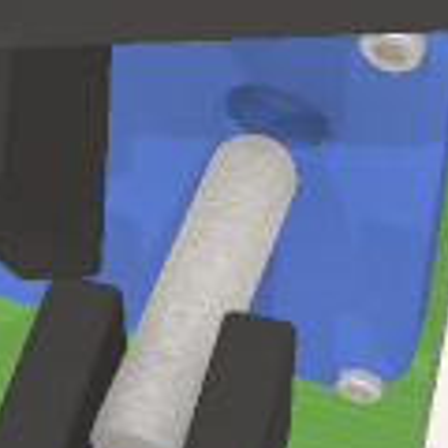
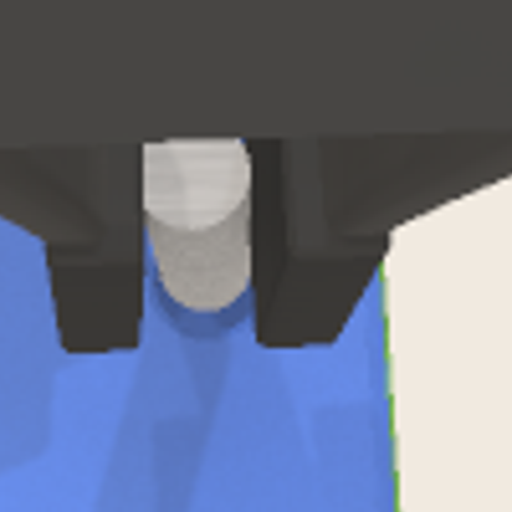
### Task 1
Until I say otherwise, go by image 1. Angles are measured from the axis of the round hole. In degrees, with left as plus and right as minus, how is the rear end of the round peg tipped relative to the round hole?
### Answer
+1.8°
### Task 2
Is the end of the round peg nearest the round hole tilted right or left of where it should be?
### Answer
right
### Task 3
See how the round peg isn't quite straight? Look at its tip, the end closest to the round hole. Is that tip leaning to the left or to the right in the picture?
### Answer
Right
